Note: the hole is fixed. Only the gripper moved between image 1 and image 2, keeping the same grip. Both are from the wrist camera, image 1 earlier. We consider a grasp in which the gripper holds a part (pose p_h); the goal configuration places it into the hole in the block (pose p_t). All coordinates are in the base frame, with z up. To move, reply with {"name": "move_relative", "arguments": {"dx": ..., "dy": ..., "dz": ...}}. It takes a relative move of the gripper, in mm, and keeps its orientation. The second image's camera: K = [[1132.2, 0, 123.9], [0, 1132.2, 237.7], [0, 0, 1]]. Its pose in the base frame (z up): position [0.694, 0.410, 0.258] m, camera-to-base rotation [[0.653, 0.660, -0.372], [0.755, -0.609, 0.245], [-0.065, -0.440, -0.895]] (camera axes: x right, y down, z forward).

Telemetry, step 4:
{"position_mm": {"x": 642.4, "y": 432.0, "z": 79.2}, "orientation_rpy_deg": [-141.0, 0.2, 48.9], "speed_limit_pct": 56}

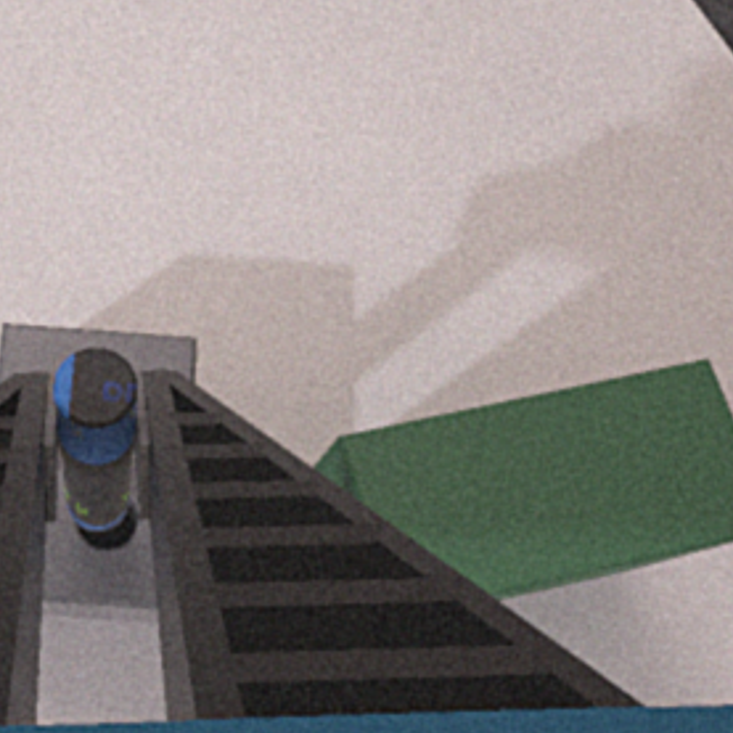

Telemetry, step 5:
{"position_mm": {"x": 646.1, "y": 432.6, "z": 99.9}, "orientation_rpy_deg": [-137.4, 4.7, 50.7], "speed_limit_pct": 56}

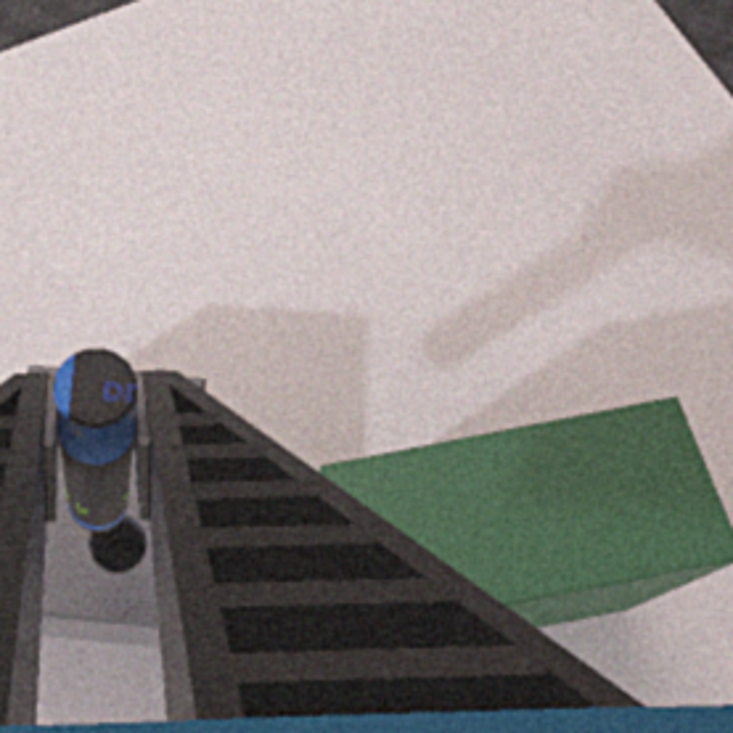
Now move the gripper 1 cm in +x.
{"name": "move_relative", "arguments": {"dx": 10.0, "dy": 0.0, "dz": 0.0}}
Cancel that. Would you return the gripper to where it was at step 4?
{"name": "move_relative", "arguments": {"dx": -3.7, "dy": -0.6, "dz": -20.7}}
